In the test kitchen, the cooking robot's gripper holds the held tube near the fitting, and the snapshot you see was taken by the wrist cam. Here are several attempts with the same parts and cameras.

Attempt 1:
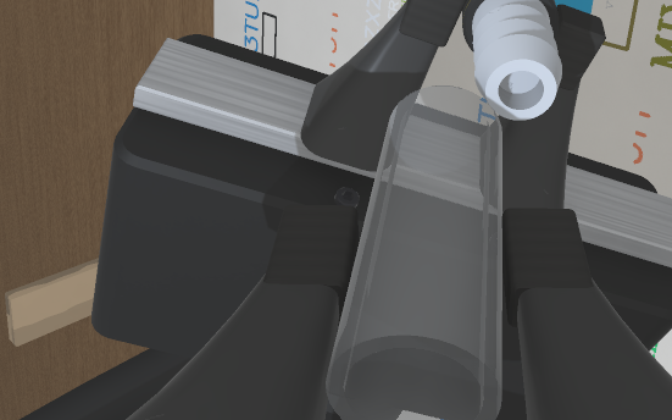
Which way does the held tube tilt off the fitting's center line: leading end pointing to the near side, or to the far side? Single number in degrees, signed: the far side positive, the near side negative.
0
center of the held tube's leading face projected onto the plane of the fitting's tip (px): [445, 131]

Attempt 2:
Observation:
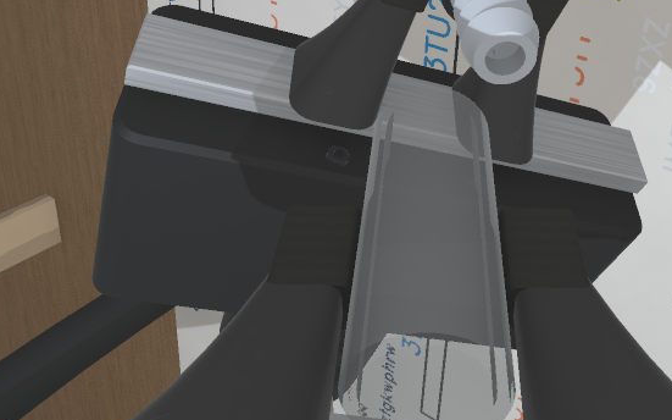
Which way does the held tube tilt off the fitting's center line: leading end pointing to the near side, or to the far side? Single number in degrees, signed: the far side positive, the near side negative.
8
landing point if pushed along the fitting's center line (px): [424, 85]

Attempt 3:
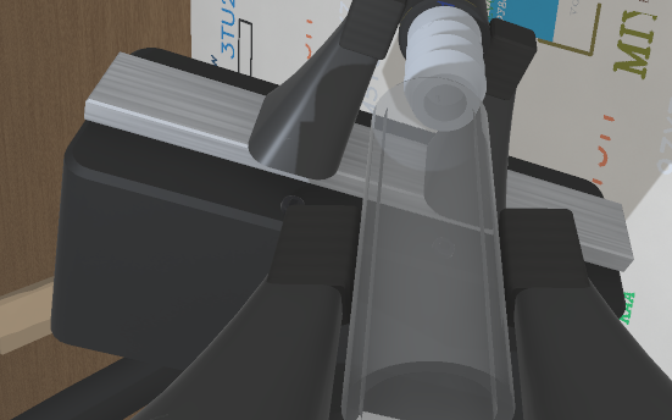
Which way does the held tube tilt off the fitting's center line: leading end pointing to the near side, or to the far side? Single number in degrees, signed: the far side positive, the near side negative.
-6
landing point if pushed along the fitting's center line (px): [430, 106]

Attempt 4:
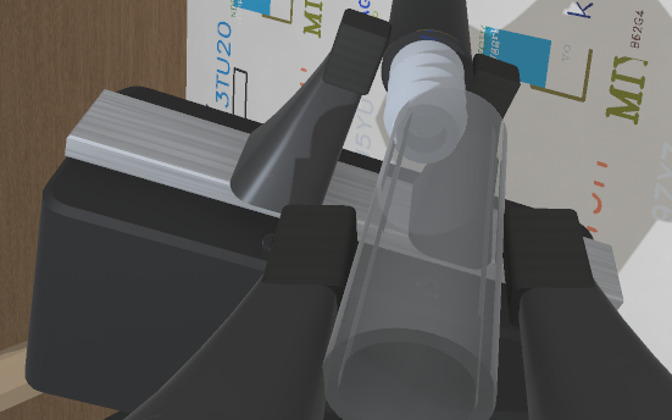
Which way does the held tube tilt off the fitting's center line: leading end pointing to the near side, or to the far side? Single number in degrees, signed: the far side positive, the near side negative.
-4
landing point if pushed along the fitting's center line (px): [450, 131]

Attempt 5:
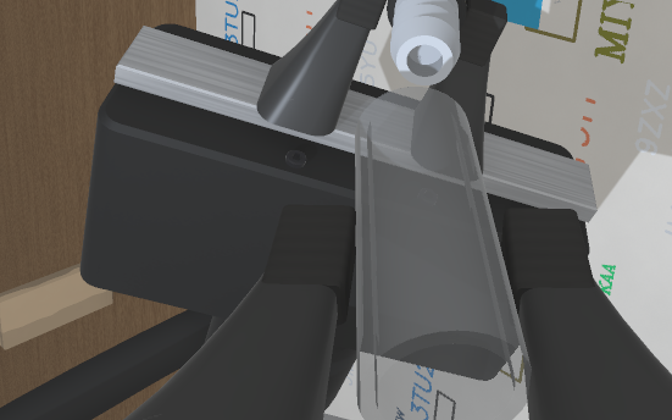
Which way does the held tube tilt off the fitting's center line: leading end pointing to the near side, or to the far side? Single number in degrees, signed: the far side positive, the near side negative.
0
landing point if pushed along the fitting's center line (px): [417, 54]

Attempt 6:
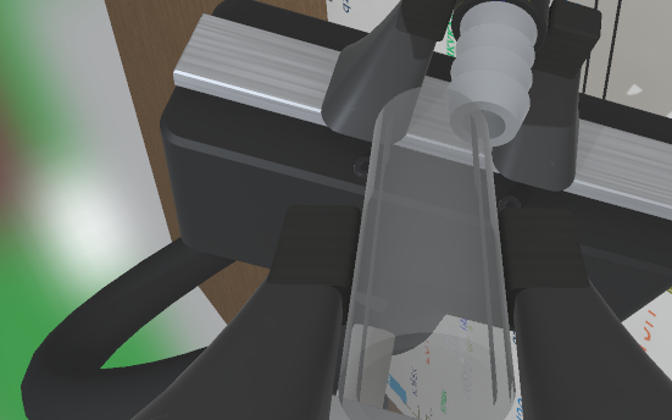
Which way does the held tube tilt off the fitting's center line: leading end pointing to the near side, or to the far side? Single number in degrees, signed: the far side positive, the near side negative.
17
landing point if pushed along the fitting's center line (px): [434, 120]

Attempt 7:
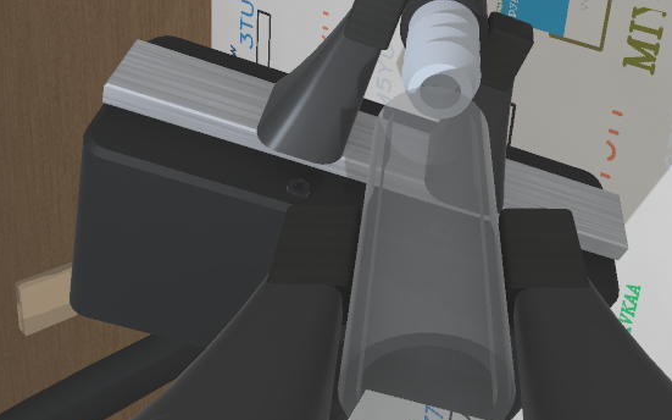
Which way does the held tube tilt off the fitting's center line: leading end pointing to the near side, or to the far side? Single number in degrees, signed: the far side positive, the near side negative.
1
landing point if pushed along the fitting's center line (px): [434, 99]

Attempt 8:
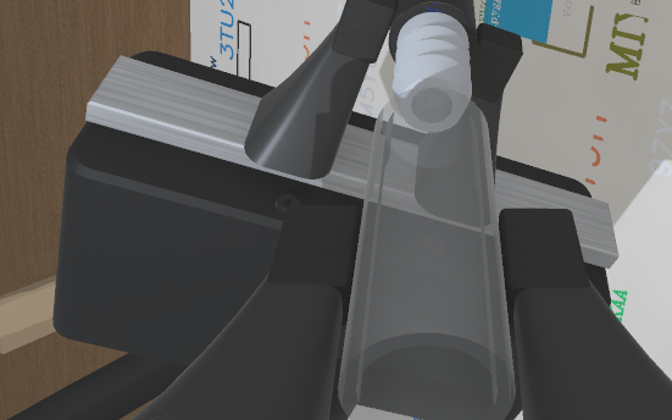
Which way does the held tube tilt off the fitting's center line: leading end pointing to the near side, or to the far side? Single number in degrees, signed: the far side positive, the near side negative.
0
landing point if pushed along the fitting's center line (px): [431, 105]
